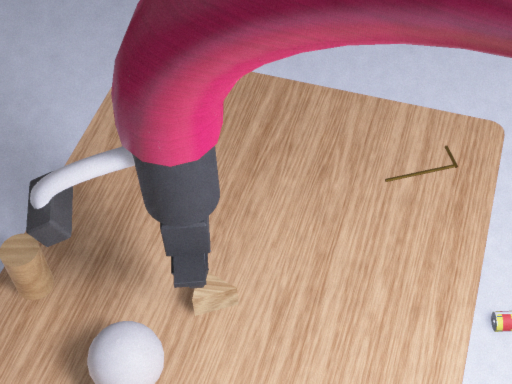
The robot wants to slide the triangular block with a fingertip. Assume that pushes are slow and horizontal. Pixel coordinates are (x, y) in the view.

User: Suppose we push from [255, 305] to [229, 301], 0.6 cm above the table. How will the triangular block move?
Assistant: It slides along with almost no turn.
